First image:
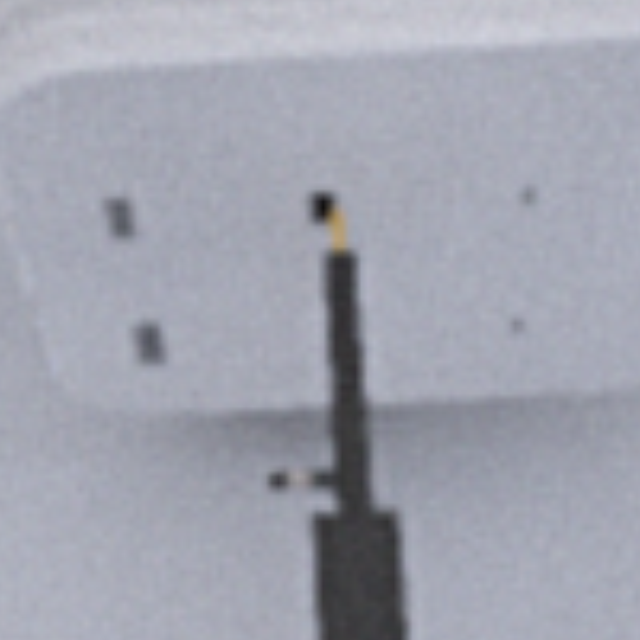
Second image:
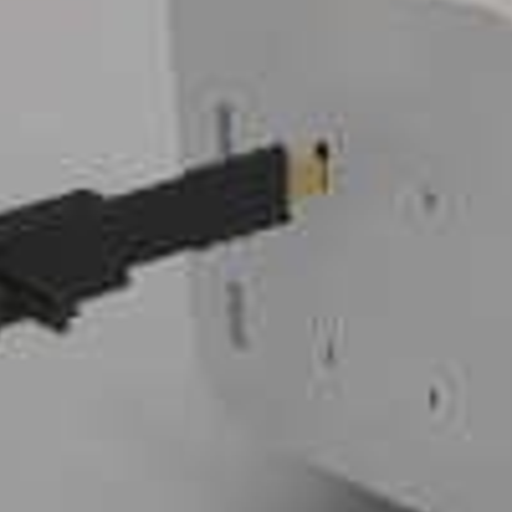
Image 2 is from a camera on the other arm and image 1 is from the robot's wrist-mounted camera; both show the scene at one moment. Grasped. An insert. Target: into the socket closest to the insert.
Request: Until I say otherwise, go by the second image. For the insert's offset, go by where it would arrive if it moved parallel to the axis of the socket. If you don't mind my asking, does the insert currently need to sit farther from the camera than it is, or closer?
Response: farther
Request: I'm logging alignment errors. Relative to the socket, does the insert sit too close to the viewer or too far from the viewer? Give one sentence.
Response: It sits too close to the viewer.
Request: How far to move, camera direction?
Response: 1 mm away from the camera.
